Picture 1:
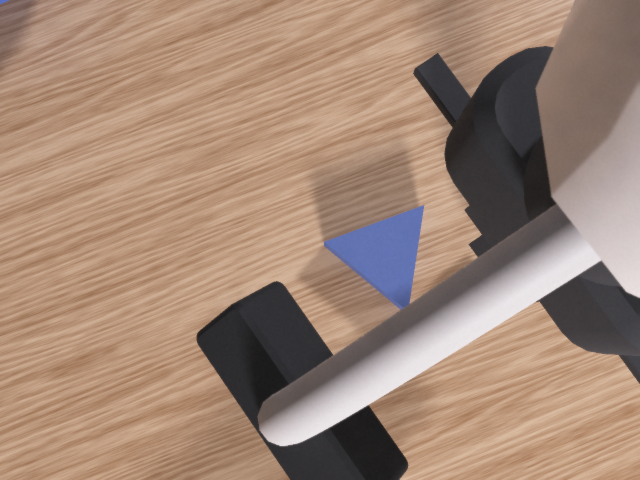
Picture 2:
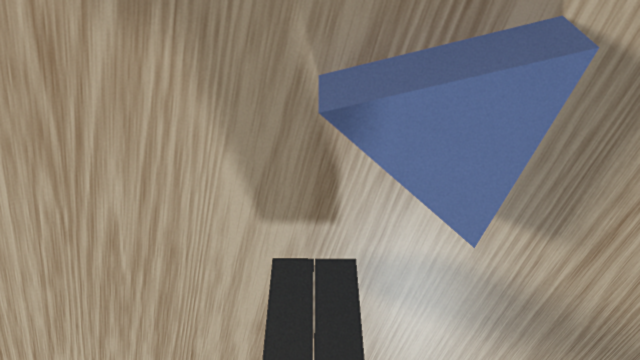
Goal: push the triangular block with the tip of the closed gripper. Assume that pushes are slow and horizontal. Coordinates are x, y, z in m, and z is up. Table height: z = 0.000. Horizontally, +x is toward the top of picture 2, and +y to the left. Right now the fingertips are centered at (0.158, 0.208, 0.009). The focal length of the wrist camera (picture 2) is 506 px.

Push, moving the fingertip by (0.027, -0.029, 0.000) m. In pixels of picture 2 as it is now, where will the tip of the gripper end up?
(469, 173)

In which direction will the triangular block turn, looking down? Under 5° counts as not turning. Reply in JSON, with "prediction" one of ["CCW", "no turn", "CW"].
{"prediction": "CCW"}
